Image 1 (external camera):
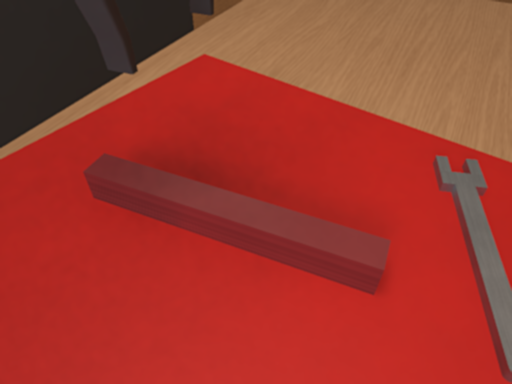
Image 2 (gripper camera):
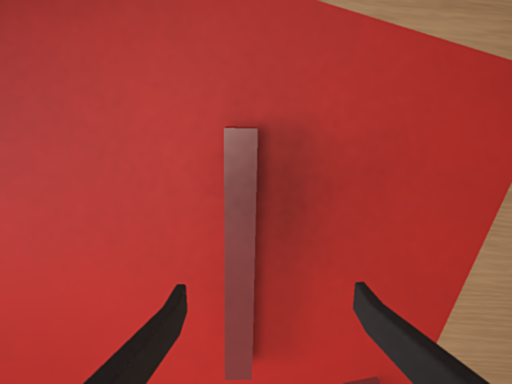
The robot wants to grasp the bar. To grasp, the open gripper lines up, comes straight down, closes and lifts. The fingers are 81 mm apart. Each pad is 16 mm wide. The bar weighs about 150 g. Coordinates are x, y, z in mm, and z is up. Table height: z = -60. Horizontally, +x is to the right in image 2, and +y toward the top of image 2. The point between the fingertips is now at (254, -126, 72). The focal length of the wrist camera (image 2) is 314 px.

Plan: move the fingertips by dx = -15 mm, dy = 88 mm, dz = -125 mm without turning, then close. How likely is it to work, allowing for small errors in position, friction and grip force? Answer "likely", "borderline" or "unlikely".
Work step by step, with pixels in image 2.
Open fingertips: (191, 111) and (292, 111)
Their height above the table: 8 mm
Way in: clear.
Between the pads: nothing. They close 4 mm to the side of it.
Answer: unlikely

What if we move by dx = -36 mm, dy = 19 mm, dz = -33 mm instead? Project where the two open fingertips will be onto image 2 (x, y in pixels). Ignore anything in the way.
(132, 235) and (275, 234)

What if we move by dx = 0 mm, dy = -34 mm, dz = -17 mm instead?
(195, 334) and (339, 332)

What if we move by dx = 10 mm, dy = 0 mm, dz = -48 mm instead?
(216, 254) and (344, 253)
